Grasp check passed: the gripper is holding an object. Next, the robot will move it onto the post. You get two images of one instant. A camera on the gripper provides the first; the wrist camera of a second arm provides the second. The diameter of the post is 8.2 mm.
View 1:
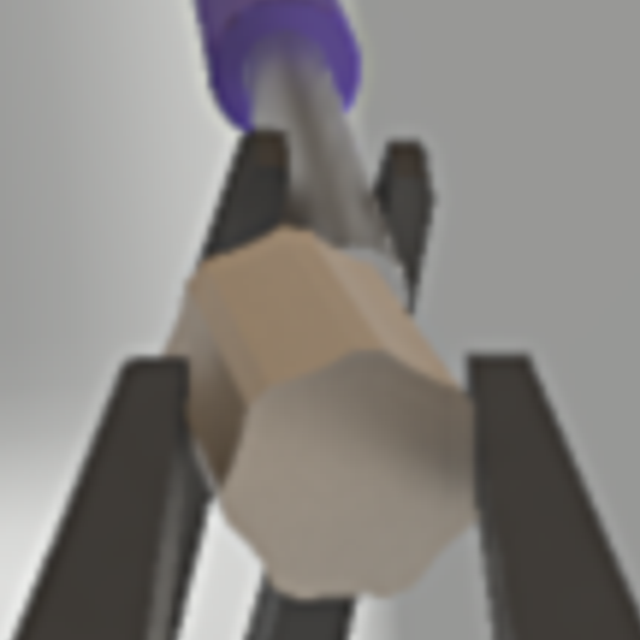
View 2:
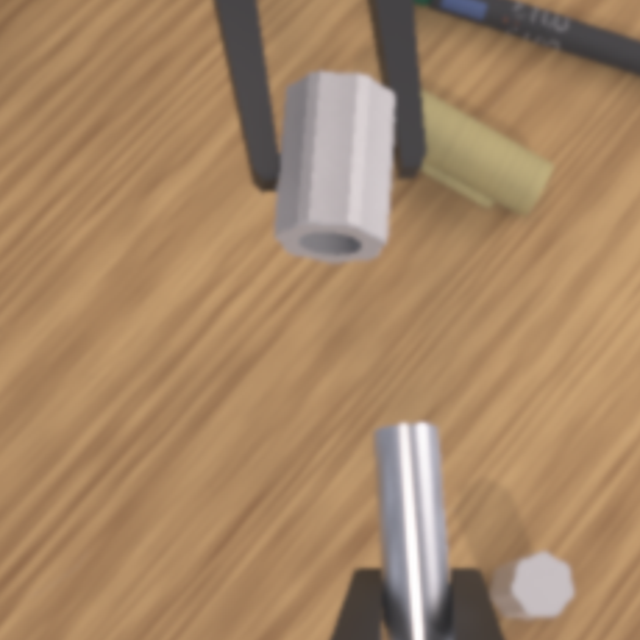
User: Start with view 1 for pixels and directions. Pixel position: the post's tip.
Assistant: [352, 300]

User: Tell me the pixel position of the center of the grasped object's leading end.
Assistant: [280, 343]

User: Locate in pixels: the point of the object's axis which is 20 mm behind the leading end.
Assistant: [351, 470]

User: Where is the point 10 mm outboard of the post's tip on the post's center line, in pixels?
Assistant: [366, 350]

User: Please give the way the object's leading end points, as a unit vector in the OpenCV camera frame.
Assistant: [-0.22, -0.25, 0.94]

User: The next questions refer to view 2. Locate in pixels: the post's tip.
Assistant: [405, 431]

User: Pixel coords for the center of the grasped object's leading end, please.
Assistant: [330, 243]

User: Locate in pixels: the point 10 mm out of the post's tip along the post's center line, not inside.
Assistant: [399, 352]

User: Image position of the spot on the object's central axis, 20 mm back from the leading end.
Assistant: [340, 105]

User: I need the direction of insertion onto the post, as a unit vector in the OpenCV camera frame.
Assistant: [0.07, 0.98, -0.21]

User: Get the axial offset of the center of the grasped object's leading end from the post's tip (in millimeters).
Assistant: 27.3 mm

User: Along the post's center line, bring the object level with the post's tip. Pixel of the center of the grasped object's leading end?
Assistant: [342, 445]

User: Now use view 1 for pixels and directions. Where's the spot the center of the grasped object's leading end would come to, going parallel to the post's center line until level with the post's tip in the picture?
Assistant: [251, 207]

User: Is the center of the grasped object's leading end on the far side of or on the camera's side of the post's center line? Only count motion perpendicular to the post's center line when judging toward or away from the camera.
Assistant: camera's side

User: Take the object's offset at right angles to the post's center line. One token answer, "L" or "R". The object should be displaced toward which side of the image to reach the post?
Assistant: R

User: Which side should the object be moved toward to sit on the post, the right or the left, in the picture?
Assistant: right

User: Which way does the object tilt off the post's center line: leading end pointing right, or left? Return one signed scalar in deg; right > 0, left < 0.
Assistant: -7

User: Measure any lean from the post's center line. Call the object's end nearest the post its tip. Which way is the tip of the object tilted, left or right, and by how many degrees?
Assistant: Left, 7 degrees

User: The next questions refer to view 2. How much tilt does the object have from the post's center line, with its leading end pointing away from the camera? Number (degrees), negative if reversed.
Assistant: -1
